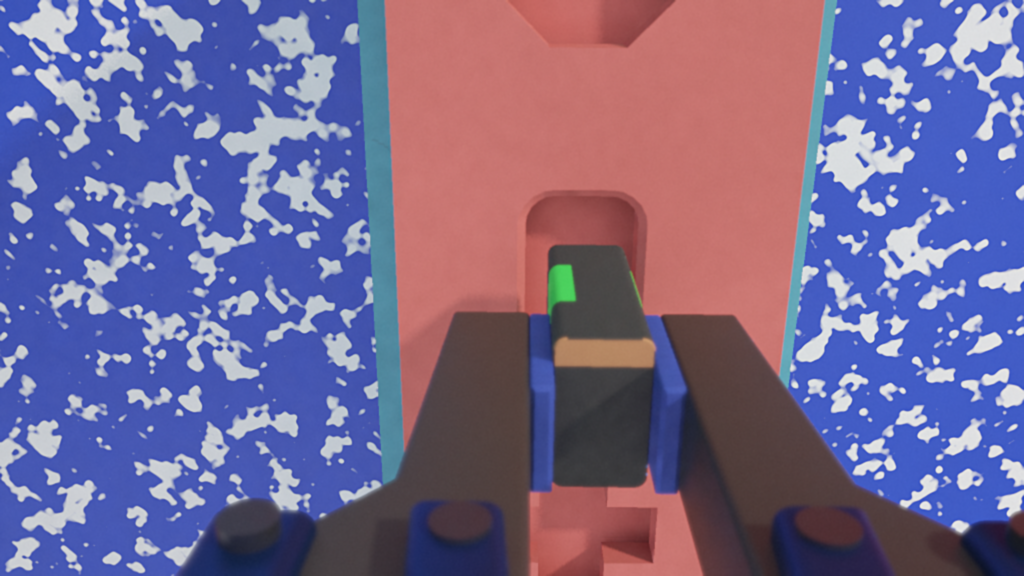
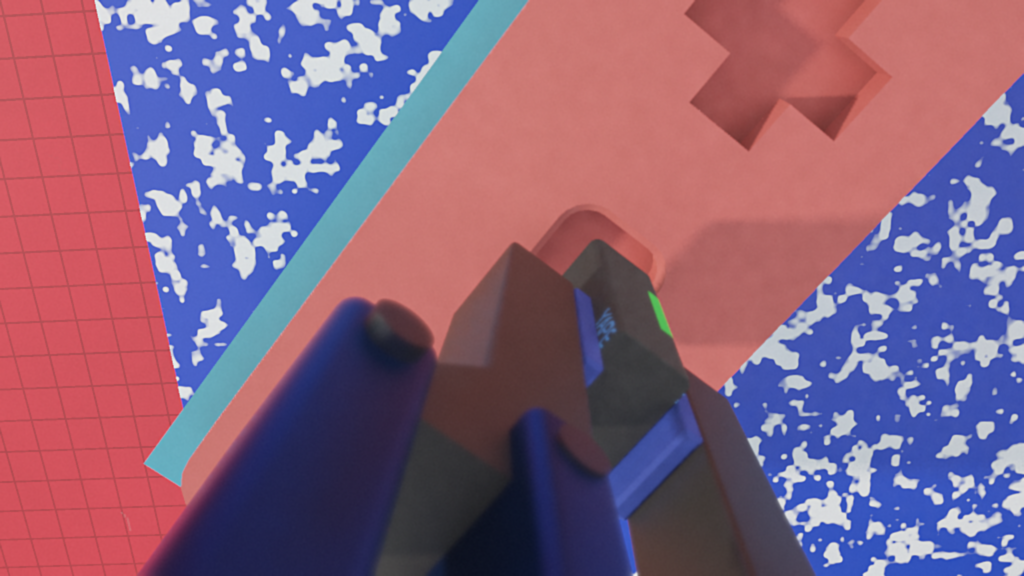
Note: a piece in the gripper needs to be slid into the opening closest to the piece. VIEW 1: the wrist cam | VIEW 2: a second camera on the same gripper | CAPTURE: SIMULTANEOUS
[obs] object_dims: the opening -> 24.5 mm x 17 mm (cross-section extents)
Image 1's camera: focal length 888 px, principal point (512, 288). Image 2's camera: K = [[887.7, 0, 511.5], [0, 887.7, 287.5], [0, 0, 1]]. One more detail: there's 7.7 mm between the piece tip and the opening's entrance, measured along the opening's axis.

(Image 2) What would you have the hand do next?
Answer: It's lined up and straight, so guide it straight in.
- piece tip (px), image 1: (584, 305)
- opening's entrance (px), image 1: (580, 276)
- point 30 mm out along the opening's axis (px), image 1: (597, 360)
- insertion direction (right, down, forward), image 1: [0.01, -0.35, 0.94]
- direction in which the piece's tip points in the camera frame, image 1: [0.02, -0.35, 0.94]
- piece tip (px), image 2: (584, 304)
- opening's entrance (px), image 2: (575, 294)
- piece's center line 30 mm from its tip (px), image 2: (599, 402)
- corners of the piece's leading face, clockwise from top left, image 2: (596, 234), (654, 279), (573, 371), (515, 329)
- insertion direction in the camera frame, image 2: [0.03, -0.34, 0.94]
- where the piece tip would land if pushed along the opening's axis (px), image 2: (581, 286)
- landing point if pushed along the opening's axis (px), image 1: (580, 286)
